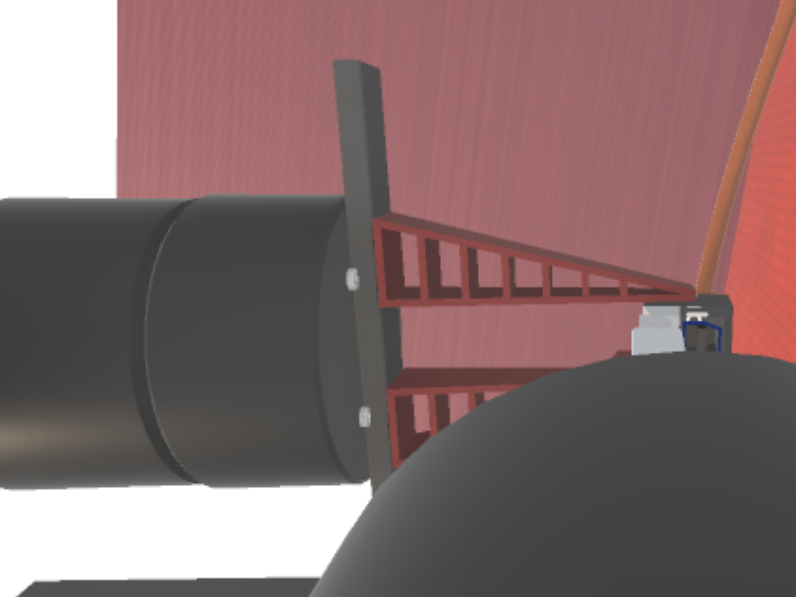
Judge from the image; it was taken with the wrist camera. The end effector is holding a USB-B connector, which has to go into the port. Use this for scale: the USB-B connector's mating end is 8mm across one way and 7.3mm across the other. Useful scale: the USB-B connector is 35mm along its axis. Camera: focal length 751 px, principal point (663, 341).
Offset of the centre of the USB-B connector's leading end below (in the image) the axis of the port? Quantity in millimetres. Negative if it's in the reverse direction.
-4.7
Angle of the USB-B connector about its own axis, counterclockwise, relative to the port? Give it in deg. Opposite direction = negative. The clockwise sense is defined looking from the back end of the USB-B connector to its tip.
0
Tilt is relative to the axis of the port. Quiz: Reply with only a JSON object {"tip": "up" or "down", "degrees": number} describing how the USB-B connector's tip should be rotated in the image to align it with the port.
{"tip": "down", "degrees": 6}
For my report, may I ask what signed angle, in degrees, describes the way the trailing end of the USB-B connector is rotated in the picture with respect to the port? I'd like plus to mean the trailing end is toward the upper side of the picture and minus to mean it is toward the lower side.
-6°
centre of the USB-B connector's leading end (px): (654, 330)
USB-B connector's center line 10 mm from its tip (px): (656, 345)
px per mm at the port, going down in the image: 4.0
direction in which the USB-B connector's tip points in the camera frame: [-0.04, -0.34, 0.94]
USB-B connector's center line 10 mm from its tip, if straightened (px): (654, 341)
